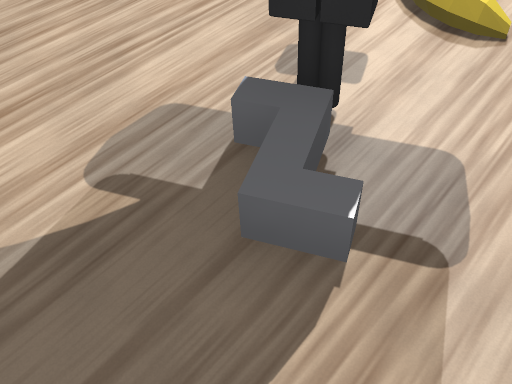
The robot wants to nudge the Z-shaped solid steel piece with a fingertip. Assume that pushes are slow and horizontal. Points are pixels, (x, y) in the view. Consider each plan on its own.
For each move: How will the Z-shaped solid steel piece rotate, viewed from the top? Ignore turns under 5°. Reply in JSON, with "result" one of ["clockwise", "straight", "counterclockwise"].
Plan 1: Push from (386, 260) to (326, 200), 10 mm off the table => {"result": "clockwise"}
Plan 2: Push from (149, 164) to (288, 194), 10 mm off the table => {"result": "counterclockwise"}
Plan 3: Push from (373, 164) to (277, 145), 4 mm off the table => {"result": "counterclockwise"}
